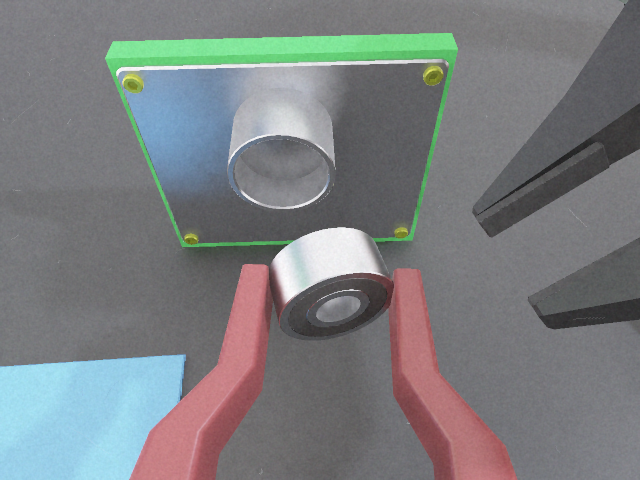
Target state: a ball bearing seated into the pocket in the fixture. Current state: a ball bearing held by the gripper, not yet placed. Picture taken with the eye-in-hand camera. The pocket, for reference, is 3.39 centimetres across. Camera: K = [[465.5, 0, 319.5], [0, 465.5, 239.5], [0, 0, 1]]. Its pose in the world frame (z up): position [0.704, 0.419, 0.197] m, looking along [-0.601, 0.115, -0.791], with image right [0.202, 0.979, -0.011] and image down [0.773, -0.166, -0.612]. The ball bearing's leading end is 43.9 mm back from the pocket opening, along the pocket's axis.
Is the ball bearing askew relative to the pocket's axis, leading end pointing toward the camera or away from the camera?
Away
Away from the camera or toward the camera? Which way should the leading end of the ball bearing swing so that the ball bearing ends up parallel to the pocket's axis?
Toward
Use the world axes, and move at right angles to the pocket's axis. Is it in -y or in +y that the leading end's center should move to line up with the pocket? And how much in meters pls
-y, 0.014 m
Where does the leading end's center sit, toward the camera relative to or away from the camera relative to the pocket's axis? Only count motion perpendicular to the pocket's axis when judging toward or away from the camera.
Toward
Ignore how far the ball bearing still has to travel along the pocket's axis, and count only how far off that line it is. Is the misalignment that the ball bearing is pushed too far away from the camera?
No
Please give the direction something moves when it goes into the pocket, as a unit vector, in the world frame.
[-0.98, 0.17, 0.00]
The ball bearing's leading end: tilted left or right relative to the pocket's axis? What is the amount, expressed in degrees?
Left, 13.6°
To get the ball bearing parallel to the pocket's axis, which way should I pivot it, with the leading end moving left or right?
Right
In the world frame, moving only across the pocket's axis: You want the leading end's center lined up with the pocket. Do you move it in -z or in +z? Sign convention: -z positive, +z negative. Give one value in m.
0.006
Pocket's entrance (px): (281, 177)
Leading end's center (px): (323, 266)
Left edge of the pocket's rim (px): (234, 176)
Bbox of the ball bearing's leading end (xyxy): [267, 227, 377, 299]
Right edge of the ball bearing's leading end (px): (376, 255)
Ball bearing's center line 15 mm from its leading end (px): (338, 308)
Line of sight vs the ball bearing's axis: 55.6°
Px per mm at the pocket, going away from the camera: 2.0
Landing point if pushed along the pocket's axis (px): (319, 163)
